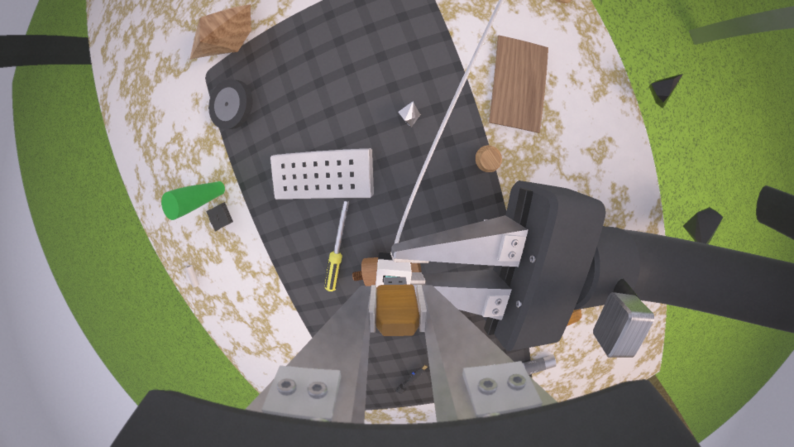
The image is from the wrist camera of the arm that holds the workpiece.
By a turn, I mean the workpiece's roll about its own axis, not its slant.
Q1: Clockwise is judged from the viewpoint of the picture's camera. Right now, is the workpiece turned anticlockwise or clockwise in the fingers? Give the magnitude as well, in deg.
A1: 0.0 degrees
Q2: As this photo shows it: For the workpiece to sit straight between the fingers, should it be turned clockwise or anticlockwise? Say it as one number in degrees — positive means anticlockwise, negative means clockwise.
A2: 0.0
